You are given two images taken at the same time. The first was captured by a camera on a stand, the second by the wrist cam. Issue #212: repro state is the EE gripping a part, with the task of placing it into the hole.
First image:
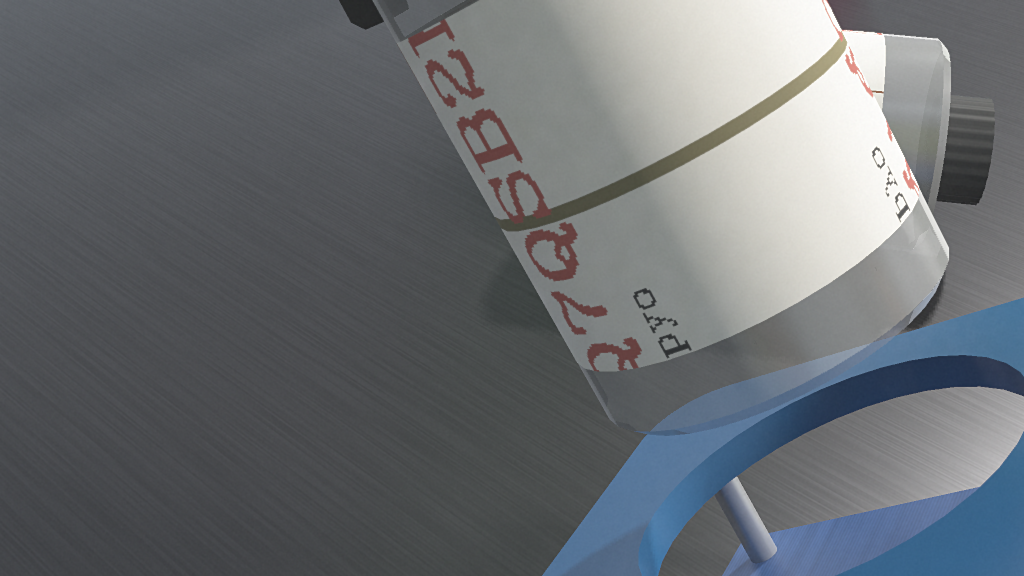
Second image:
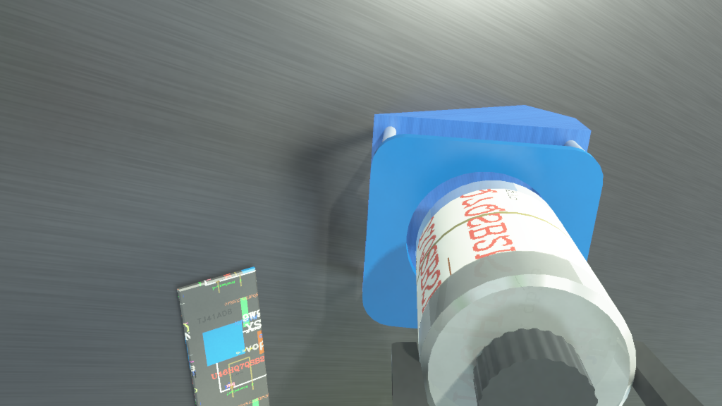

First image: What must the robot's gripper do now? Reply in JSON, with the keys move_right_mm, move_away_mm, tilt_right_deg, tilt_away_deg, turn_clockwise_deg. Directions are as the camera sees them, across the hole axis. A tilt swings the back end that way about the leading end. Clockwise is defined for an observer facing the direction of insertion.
{"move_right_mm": -2.8, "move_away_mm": -5.5, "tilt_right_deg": 0, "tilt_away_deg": 0, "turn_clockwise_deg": 0}
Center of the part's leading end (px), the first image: [778, 338]
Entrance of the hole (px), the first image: [825, 470]
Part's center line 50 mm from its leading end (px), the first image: [604, 12]
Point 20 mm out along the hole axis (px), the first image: [758, 345]
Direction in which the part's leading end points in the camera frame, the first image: [0.48, 0.85, 0.20]
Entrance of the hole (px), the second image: [481, 243]
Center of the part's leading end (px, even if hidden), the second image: [487, 247]
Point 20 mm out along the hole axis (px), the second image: [487, 265]
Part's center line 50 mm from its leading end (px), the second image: [510, 320]
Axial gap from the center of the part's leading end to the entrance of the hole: 18 mm
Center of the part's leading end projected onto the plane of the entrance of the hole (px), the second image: [482, 228]
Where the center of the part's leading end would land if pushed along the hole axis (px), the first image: [836, 447]
